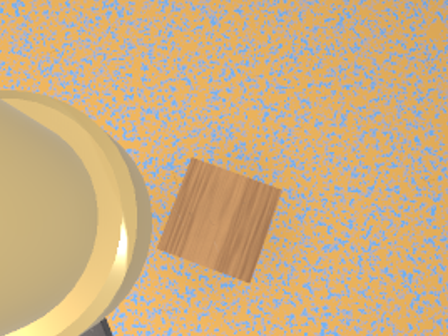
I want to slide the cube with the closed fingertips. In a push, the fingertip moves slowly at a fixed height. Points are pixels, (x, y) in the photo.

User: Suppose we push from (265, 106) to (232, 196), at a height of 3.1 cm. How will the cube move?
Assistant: It slides along with almost no turn.
